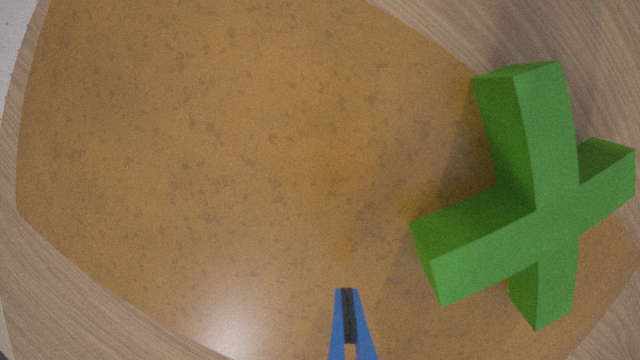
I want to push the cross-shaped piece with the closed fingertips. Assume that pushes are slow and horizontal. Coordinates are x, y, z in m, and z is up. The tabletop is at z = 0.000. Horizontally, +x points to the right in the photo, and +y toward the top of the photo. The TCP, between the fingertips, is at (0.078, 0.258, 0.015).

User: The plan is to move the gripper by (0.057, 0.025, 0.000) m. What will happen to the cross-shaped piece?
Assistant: It slides along with almost no turn.
